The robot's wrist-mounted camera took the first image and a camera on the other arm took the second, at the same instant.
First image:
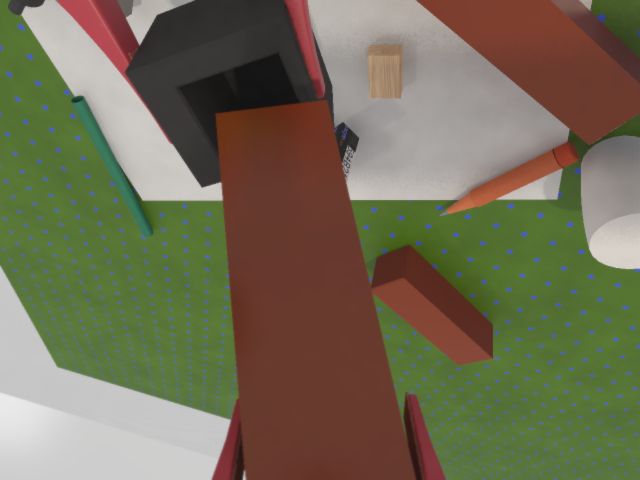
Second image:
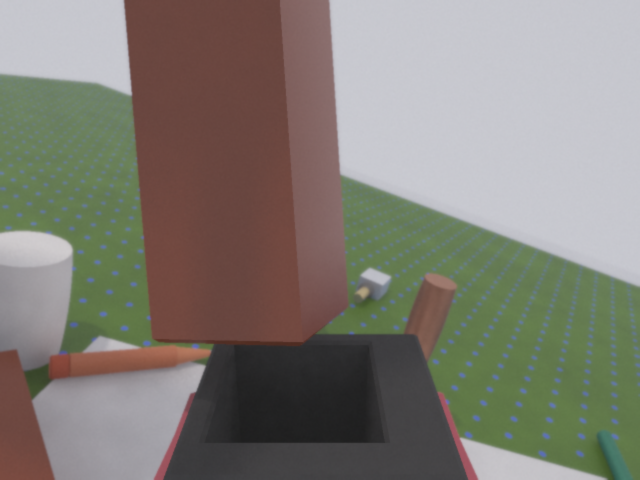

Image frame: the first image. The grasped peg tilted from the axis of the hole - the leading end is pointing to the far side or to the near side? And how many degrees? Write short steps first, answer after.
If it were straight, the grasped peg would be seen about 35° from end-on
It's seen about 49° from end-on
Its back end leans 49 - 35 = 14° to the far side, so its leading end points to the near side
Final answer: near side, 14°
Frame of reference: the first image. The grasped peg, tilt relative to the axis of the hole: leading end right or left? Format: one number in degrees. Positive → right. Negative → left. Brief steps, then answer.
Leading end at [275, 141]
50 mm back along its center line: [294, 259]
If it were straight, that would be at [266, 236]
The difference has a component of 32.3 px right
At about 3.2 px/mm, that's 32.3 / 3.2 = 10.1 mm
Its back end leans asin(10.1 / 50) = 12° that way, so its leading end points left
Final answer: -12
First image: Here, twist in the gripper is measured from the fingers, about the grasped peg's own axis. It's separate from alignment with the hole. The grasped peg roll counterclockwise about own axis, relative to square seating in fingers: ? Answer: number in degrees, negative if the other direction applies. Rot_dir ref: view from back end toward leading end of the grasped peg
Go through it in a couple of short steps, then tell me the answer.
Across its leading end, its midline runs from [228, 147] to [322, 135]
Square in the fingers, that would run from [228, 147] to [322, 134]
So it's rolled about 1° clockwise
Final answer: -1
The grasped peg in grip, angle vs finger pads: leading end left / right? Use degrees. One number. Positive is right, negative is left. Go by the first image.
-9
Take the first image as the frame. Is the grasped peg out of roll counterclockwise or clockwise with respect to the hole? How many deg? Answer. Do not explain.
clockwise, 18°
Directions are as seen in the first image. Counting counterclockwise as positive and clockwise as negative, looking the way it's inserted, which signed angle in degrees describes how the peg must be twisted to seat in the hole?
18°
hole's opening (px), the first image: [250, 117]
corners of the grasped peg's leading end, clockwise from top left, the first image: [219, 113], [322, 100], [322, 164], [235, 176]
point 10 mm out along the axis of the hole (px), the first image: [247, 132]
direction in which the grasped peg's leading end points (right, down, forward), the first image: [-0.16, -0.86, 0.48]
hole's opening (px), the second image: [298, 383]
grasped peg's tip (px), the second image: [259, 325]
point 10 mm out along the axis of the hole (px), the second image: [297, 350]
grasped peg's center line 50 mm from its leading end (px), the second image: [245, 131]
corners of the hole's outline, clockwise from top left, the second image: [233, 342], [368, 342], [385, 439], [204, 439]
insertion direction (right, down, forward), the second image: [0.00, 0.94, 0.34]
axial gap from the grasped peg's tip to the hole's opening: 14.8 mm
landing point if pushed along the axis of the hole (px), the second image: [262, 374]
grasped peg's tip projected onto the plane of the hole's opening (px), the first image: [277, 119]
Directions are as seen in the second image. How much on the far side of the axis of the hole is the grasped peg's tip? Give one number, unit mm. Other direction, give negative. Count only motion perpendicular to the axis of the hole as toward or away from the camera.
5.3
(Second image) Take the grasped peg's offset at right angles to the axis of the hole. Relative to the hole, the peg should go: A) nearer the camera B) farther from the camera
A
